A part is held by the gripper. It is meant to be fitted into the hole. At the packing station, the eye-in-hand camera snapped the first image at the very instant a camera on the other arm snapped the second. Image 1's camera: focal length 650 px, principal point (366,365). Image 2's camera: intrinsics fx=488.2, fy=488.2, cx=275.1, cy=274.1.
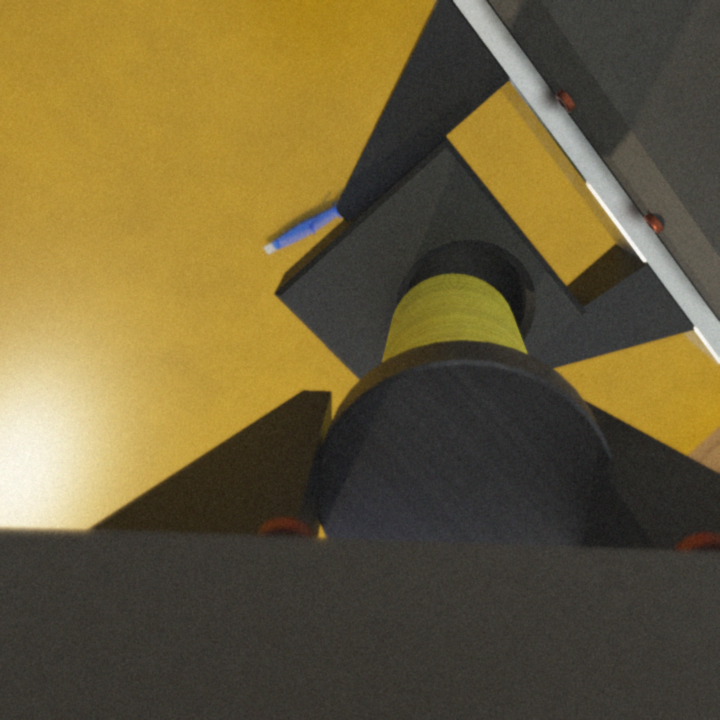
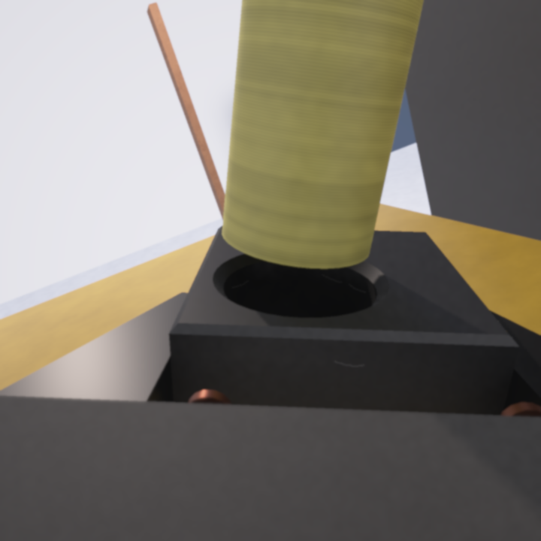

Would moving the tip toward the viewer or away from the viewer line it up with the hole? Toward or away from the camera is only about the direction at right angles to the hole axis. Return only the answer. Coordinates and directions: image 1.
Toward

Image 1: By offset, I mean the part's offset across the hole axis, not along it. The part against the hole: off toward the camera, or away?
away

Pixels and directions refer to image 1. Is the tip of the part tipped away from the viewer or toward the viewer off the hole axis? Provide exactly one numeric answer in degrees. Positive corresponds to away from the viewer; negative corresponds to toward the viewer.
5

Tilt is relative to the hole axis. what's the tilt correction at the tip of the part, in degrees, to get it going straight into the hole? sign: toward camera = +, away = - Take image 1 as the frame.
+5°
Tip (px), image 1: (452,334)
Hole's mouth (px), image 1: (465,308)
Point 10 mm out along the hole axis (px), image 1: (469,323)
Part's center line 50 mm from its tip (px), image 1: (457,427)
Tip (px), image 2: (295,239)
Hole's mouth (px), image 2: (300,276)
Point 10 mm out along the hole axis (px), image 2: (302,227)
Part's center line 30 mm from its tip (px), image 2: (319,79)
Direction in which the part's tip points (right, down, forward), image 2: [-0.12, 0.91, 0.39]
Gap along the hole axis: 5.9 mm
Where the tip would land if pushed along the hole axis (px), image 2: (294,266)
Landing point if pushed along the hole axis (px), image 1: (450,325)
